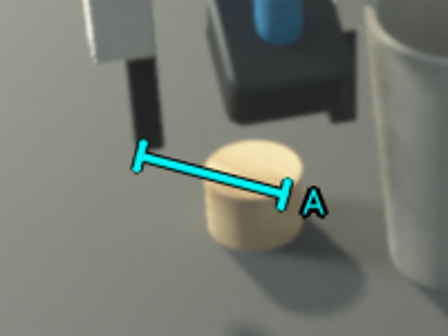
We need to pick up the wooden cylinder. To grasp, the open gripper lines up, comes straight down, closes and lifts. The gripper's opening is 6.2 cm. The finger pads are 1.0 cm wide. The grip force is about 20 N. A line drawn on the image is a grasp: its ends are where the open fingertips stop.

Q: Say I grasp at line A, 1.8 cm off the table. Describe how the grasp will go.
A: A finger hits the wooden cylinder on the way in.
